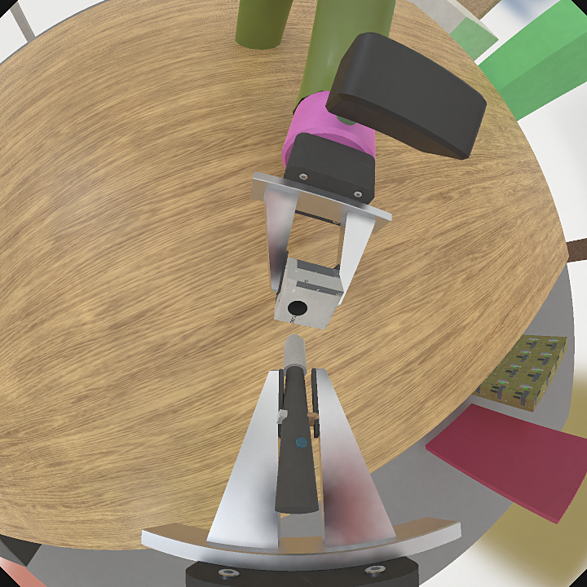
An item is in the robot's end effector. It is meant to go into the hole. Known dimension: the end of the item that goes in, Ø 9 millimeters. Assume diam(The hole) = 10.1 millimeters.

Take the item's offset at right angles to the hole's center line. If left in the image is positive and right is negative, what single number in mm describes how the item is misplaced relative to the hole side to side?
+1.6 mm

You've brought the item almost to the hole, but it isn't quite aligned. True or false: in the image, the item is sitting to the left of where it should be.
True

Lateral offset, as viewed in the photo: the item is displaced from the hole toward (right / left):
Left

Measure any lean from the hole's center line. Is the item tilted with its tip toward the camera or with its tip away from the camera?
It's tilted 8° with its tip away from the camera.

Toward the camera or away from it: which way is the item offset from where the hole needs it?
Toward

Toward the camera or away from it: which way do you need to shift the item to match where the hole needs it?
Away
